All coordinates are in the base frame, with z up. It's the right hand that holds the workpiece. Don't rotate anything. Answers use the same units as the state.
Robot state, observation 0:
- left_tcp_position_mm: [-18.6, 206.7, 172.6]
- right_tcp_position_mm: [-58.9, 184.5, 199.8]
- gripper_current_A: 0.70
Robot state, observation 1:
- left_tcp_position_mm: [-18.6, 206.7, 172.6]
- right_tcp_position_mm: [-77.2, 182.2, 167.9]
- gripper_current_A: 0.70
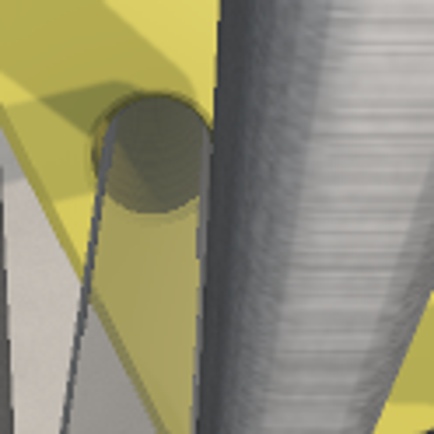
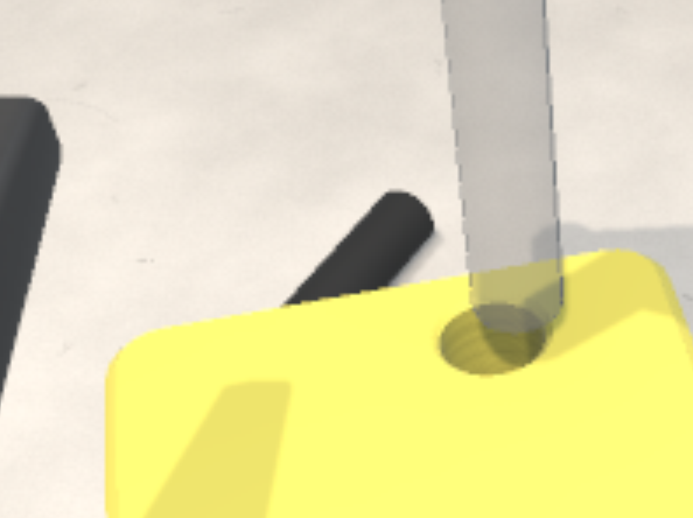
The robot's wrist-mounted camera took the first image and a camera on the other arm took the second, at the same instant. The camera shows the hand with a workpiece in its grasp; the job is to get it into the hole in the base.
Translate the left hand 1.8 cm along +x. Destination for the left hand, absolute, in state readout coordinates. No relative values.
[-0.6, 206.7, 172.6]
